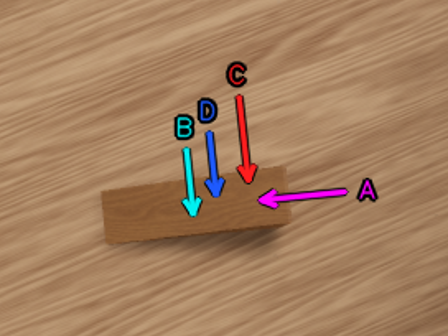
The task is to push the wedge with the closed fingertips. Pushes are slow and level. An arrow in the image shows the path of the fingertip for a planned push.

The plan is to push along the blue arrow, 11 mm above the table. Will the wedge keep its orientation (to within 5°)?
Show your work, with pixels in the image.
The push goes from [209, 133] to [216, 194].
In the image, it goes mostly down.
The center of mass is at [216, 204].
The push's line passes through the center of mass.
Pushing down, through the center of mass, slides it with almost no turn.
Answer: Yes
